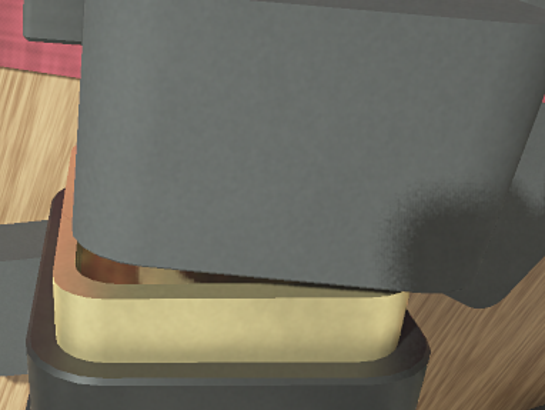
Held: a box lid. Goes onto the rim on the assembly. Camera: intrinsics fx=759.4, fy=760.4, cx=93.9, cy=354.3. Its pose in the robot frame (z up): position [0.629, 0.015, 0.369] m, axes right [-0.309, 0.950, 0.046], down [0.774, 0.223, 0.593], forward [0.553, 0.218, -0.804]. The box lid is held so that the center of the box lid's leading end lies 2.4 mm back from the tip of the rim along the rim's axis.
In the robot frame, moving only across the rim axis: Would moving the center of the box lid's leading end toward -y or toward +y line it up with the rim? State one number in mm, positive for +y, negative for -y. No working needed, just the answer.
-5.3

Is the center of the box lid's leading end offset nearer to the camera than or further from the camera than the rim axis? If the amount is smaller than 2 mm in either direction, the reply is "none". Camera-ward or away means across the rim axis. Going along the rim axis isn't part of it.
none

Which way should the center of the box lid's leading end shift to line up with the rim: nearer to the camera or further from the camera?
nearer

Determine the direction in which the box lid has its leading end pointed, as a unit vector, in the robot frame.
[0.97, 0.24, 0.07]

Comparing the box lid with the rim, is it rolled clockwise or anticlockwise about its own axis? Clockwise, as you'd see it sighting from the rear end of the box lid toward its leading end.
clockwise

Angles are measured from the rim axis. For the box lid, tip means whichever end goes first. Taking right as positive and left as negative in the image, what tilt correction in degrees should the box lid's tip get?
5°

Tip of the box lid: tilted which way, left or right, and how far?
5° to the left

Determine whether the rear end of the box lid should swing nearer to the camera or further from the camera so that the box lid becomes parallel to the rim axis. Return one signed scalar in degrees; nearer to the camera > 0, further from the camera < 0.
1

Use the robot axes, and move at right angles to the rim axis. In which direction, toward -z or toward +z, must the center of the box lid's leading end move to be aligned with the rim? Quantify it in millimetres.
+z, 0.4 mm

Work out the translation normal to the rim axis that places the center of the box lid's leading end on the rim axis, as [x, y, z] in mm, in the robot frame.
[1.8, -5.3, 0.4]

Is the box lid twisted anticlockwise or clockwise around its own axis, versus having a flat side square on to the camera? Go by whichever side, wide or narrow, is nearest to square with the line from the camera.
anticlockwise

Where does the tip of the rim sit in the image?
(209, 199)

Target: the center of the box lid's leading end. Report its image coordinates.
(250, 180)

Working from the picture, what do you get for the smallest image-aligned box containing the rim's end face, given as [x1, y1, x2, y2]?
[48, 136, 428, 299]

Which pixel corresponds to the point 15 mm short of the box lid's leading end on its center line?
(271, 67)

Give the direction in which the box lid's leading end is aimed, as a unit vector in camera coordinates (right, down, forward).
[-0.07, 0.84, 0.54]

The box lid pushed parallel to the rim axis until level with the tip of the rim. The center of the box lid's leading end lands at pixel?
(249, 197)

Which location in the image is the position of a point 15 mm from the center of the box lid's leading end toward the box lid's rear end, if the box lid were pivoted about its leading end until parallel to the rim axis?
(261, 67)

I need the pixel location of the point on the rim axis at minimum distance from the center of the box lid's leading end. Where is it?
(210, 183)
